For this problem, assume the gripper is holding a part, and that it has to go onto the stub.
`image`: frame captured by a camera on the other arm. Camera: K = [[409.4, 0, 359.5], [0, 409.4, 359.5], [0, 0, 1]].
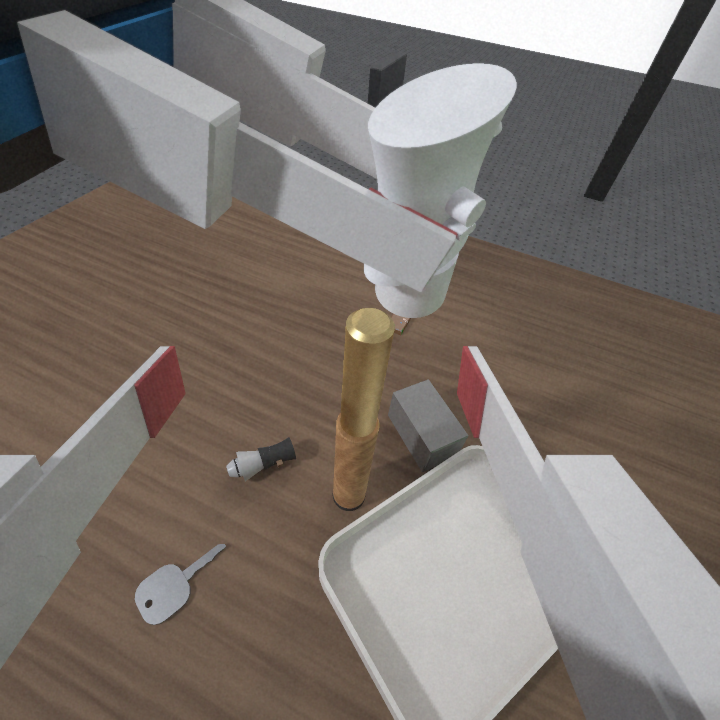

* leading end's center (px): [410, 289]
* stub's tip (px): [370, 321]
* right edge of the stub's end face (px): [389, 324]
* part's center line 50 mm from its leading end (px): [432, 171]
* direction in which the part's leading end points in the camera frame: [-0.01, 0.49, 0.87]
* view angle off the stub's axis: 45 degrees
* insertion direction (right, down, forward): [-0.07, 0.63, 0.77]
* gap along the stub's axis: 2.6 mm
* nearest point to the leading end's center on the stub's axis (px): [371, 315]
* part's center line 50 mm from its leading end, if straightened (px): [439, 153]
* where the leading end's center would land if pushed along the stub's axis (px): [409, 294]
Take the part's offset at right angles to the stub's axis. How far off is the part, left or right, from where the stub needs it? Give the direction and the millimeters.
12.2 mm right
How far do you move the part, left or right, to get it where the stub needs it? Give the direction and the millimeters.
12.2 mm left
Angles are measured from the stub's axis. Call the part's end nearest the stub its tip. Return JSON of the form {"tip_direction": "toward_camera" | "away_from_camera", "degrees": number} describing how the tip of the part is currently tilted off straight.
{"tip_direction": "away_from_camera", "degrees": 11}
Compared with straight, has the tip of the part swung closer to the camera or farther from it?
farther
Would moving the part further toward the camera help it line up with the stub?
Yes
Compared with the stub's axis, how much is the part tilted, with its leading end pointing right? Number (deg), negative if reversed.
1
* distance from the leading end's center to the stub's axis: 21.3 mm
